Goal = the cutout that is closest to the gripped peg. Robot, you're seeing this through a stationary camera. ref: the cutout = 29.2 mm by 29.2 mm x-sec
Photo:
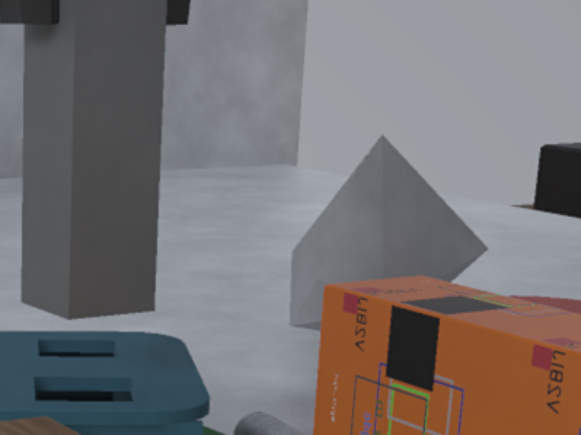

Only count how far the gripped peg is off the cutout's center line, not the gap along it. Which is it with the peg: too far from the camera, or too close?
Too close to the camera, 7 mm.
